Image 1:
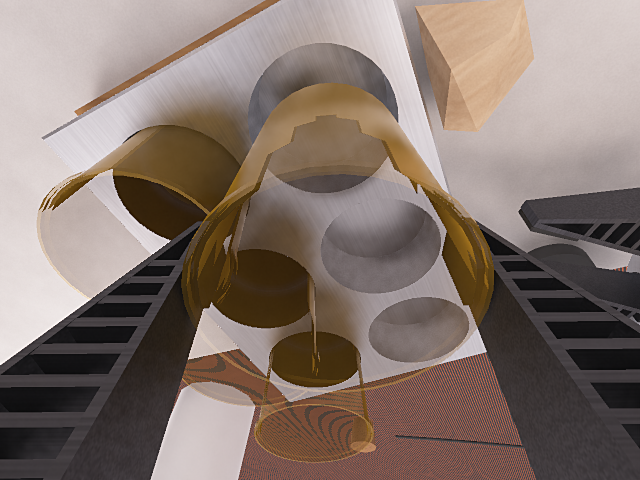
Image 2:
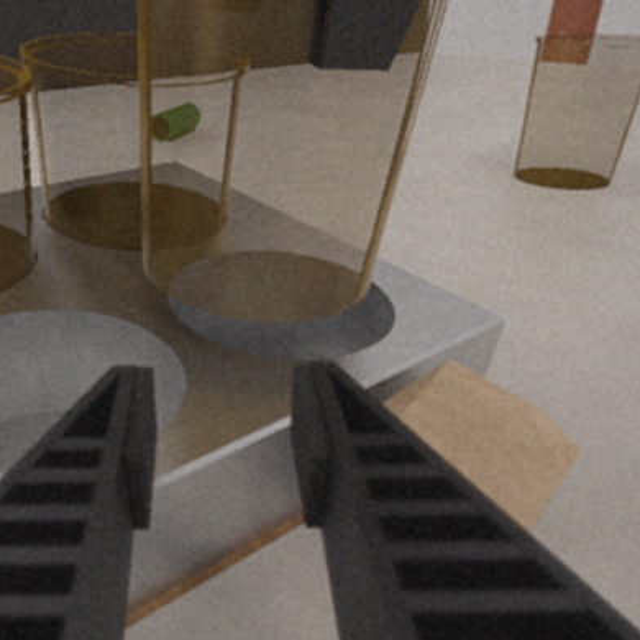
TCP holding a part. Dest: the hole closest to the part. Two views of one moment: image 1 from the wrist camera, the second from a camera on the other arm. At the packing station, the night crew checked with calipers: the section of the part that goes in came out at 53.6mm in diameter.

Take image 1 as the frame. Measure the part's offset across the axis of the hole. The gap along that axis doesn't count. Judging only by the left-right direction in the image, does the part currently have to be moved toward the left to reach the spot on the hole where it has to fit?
Yes
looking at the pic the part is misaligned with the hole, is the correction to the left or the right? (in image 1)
to the left
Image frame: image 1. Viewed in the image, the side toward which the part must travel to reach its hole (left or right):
Left
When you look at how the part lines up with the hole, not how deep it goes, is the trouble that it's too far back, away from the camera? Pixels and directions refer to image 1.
Yes
